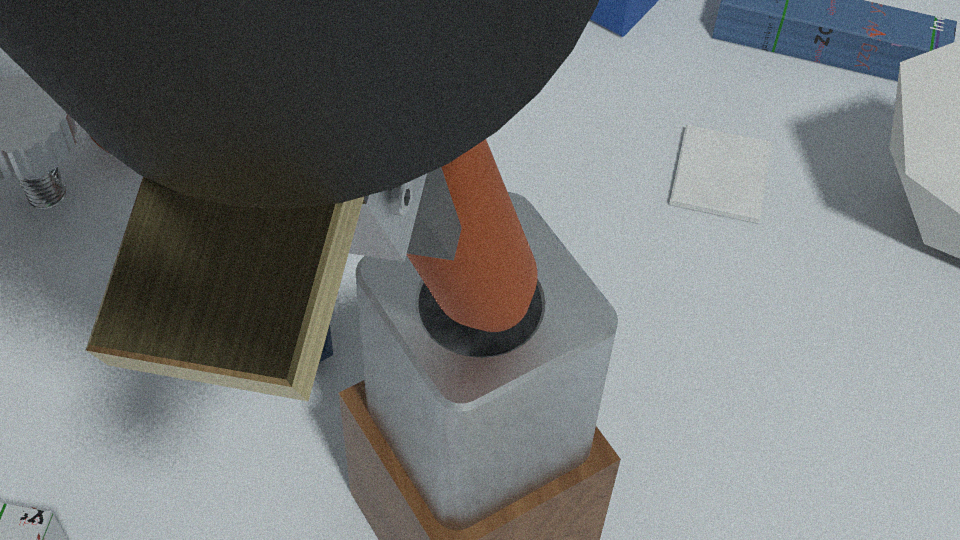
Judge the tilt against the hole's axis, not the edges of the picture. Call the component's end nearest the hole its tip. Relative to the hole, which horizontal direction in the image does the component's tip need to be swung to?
Left
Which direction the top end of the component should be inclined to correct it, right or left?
It should be inclined to the right.
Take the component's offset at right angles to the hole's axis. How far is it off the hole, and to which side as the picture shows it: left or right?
3 mm to the right
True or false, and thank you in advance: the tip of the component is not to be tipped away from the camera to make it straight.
True
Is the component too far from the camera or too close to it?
Too close to the camera, by 1 mm.
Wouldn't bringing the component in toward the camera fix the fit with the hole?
No
